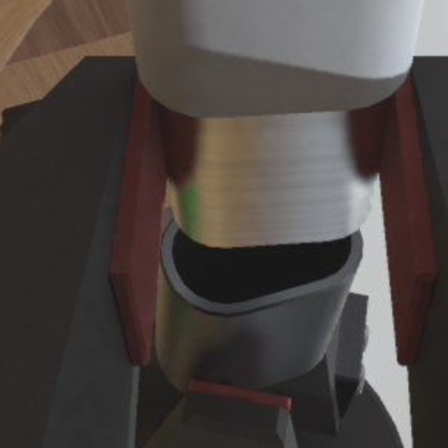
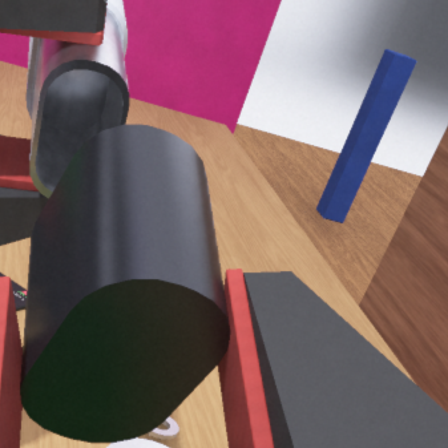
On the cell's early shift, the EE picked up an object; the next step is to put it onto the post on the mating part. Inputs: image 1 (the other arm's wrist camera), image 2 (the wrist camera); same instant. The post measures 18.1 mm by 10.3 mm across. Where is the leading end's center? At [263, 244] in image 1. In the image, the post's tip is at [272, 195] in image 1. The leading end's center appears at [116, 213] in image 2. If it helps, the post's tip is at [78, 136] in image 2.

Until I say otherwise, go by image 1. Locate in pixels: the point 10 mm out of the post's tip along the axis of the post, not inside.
[271, 251]
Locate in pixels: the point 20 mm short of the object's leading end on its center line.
[245, 329]
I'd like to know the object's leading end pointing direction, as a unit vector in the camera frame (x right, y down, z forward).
[0.12, -0.58, -0.80]
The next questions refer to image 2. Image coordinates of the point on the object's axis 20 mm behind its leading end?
[120, 355]
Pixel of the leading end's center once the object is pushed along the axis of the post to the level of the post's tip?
[109, 146]
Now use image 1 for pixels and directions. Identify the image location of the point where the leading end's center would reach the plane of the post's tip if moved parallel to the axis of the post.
[262, 161]
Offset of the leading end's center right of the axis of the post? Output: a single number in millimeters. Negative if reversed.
-0.9
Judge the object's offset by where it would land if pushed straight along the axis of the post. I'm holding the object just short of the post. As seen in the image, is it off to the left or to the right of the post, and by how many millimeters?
To the left, 0.9 mm
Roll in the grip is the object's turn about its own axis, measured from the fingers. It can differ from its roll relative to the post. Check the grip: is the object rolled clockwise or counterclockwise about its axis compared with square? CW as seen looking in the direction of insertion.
Clockwise
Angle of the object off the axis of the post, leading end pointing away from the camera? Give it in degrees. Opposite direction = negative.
1
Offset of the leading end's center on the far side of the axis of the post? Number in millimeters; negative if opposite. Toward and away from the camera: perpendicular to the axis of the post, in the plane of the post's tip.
3.8
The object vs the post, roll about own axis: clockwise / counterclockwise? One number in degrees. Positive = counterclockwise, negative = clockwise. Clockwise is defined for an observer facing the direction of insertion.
-16
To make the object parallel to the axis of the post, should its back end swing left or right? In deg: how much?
Right, 7°
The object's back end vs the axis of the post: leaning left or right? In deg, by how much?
Left, 7°
